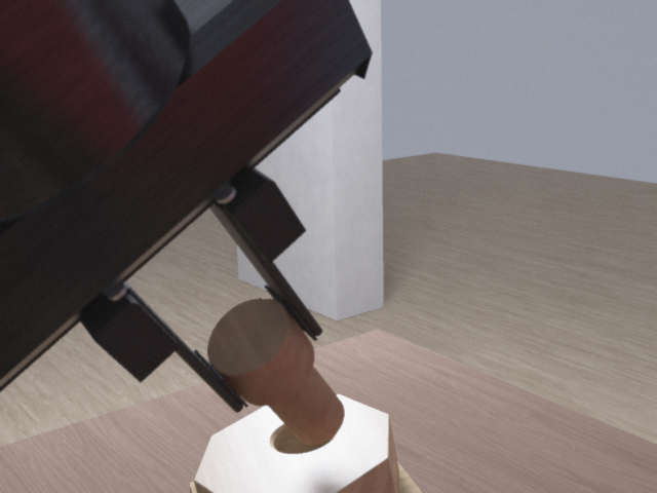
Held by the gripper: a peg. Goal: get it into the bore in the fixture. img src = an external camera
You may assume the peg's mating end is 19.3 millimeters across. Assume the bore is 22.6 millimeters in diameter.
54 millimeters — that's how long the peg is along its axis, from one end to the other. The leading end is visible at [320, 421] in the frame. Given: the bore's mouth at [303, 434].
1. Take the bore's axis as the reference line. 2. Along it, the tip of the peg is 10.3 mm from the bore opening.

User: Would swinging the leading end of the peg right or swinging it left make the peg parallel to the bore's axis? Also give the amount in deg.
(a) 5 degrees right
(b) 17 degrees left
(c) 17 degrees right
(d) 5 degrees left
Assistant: b

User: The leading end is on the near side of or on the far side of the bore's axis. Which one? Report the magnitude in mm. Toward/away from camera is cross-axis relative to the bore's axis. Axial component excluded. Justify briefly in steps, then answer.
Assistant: Leading end at [320, 421], bore at [303, 434]
Gap along the axis ≈ 10.3 mm
Pushed straight in, it lands at [326, 447]
Its miss has a component of 17.9 px to the near side
Scale that way ≈ 1.49 px/mm
Offset = 17.9 / 1.49 = 12.0 mm
Final answer: near side, 12.0 mm

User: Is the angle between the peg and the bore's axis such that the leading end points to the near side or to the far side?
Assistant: far side

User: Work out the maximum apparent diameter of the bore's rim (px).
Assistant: 63 px

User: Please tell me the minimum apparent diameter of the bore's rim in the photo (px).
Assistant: 32 px

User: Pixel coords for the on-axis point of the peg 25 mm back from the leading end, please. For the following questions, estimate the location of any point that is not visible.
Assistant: [289, 384]

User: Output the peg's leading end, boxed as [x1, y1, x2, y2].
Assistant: [300, 401, 341, 441]

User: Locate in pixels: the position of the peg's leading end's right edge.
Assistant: [341, 412]

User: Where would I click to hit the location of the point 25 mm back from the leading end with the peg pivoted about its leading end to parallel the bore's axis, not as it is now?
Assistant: [306, 355]

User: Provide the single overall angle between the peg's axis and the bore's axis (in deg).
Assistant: 32 degrees
